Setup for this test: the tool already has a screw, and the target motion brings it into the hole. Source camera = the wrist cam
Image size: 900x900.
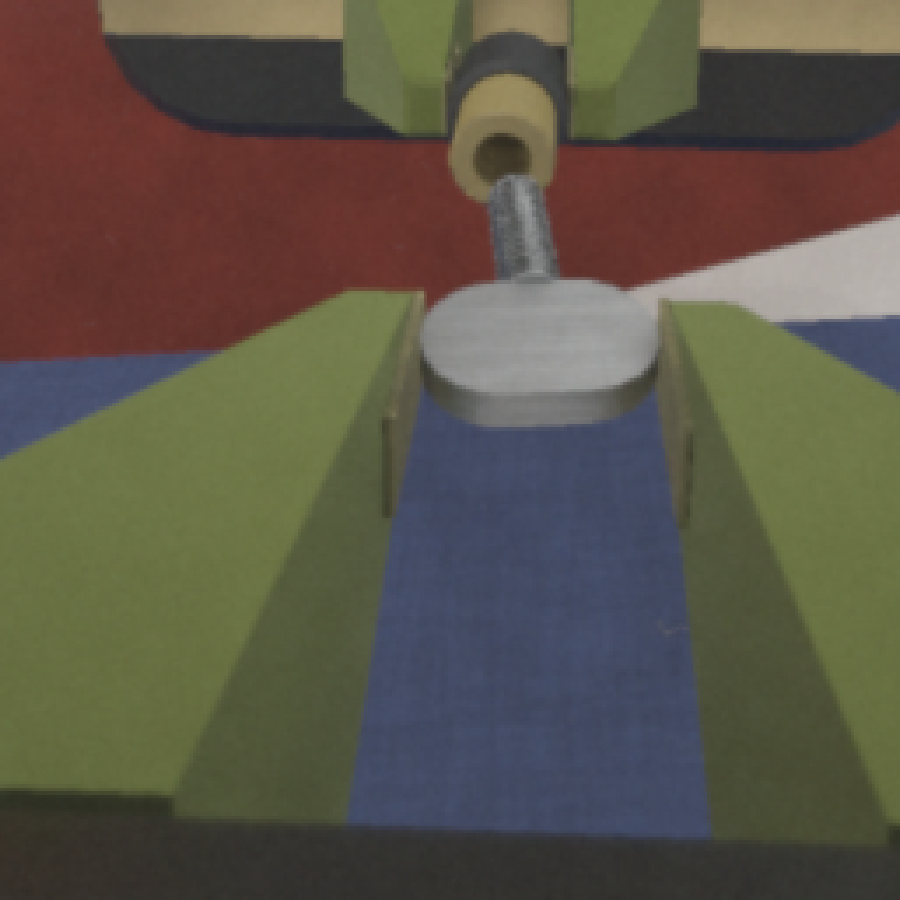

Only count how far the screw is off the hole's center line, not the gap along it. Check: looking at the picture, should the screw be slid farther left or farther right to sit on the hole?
Farther left
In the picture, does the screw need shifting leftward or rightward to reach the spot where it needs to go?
It needs shifting leftward.
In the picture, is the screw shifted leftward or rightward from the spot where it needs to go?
It's shifted rightward.
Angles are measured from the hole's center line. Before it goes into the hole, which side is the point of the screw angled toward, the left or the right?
It's angled toward the left.
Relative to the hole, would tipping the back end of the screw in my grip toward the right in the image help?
No
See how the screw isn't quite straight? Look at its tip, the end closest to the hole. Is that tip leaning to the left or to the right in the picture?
Left
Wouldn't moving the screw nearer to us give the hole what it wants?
No
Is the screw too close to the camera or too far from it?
Too close
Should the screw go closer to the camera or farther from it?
Farther
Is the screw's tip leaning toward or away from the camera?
It's leaning toward the camera.
